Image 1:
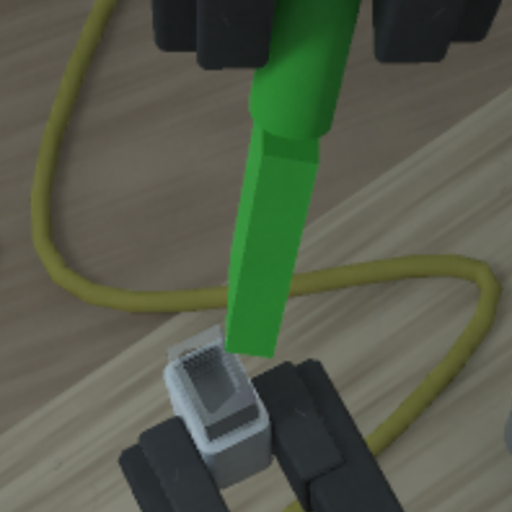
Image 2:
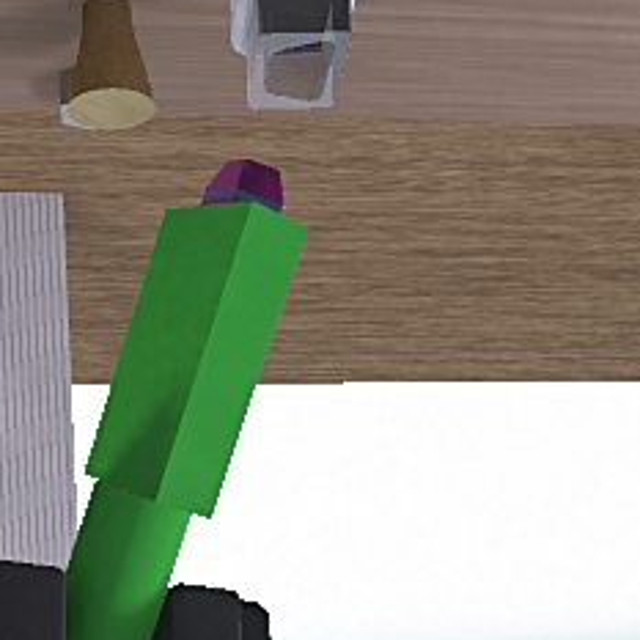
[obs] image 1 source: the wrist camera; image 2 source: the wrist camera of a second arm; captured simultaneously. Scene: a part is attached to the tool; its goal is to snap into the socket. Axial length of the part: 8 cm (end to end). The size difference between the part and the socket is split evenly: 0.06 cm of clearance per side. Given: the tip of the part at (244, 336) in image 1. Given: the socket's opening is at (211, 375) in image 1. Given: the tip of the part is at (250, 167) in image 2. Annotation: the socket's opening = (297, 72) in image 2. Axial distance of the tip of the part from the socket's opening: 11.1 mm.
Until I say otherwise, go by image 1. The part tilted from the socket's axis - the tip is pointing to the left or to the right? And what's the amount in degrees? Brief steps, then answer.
Tip at (244, 336)
30 mm back along its center line: (282, 150)
If it were straight, that would be at (227, 212)
The difference has a component of 66.5 px to the right
At about 8.08 px/mm, that's 66.5 / 8.08 = 8.2 mm
Its rear end leans asin(8.2 / 30) = 16° that way, so its tip points to the left
Answer: 16° left
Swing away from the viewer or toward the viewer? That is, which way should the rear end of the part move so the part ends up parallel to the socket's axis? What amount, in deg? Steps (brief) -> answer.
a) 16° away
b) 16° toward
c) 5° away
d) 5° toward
Tip at (244, 336)
30 mm back along its center line: (282, 150)
If it were straight, that would be at (227, 212)
The difference has a component of 62.0 px away from the viewer
At about 7.26 px/mm, that's 62.0 / 7.26 = 8.5 mm
Its rear end leans asin(8.5 / 30) = 16° that way, so its tip points toward the viewer
Answer: b
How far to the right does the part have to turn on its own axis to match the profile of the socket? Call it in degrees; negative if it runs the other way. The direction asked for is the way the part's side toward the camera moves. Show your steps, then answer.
Across its tip, its midline runs from (233, 334) to (256, 337)
Matched to the socket, that would run from (234, 338) to (255, 333)
So it's rolled about 28° to the left
Answer: 28
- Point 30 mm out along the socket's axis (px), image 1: (189, 268)
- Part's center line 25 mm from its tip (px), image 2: (174, 401)
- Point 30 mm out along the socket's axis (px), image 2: (309, 352)
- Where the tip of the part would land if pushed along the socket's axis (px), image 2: (246, 62)
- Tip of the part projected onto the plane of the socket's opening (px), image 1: (249, 371)
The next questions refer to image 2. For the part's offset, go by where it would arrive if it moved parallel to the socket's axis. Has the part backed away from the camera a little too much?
No
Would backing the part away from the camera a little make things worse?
No
